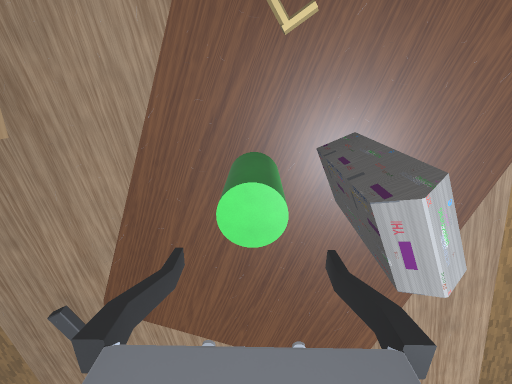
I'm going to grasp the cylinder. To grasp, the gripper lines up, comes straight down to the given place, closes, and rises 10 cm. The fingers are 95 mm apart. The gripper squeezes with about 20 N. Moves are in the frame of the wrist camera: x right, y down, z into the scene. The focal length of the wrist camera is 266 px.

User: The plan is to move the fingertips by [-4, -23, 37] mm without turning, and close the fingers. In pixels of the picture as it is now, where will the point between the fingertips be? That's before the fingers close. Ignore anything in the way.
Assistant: [250, 218]

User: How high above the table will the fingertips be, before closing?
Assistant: 86 mm

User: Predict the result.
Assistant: It's held firmly, and lifts cleanly.

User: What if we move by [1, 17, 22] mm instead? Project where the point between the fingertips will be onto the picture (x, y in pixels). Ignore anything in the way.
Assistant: [256, 273]

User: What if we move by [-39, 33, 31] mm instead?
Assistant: [206, 289]

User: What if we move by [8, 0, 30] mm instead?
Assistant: [265, 248]

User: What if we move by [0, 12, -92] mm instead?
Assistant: [254, 366]

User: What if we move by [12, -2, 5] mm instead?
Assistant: [273, 252]

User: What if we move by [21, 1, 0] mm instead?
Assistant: [286, 258]

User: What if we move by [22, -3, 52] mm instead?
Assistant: [280, 239]

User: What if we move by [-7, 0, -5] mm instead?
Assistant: [243, 259]
